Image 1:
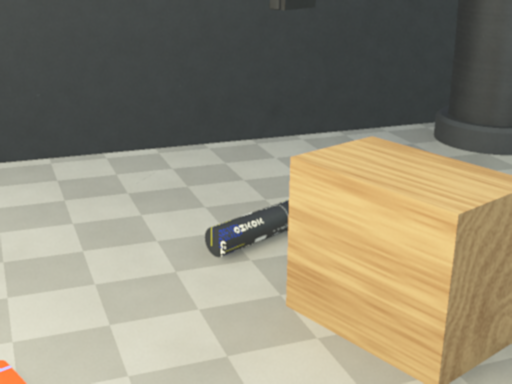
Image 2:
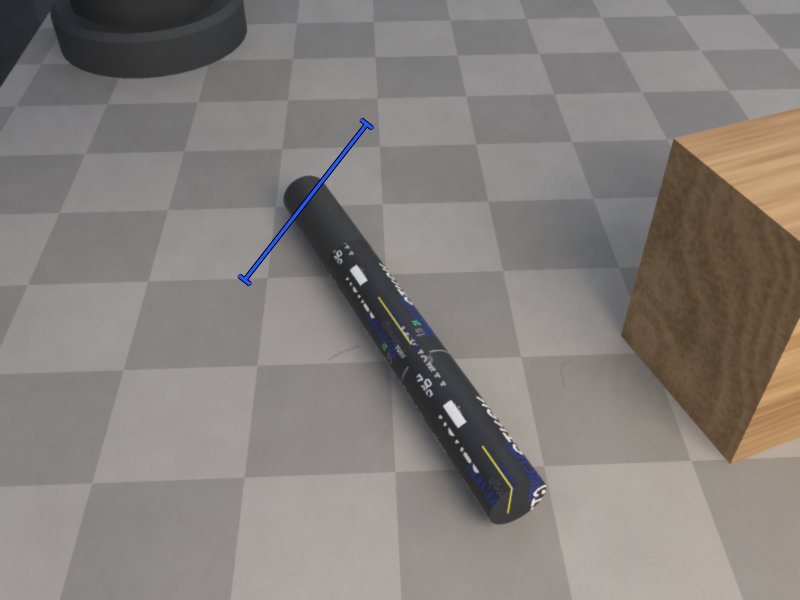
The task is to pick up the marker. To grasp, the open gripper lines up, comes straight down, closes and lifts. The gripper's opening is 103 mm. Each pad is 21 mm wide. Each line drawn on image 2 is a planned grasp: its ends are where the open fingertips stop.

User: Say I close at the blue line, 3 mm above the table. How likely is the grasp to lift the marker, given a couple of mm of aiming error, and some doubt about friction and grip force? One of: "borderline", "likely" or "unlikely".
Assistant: unlikely

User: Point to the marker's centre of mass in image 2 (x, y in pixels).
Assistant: (390, 318)
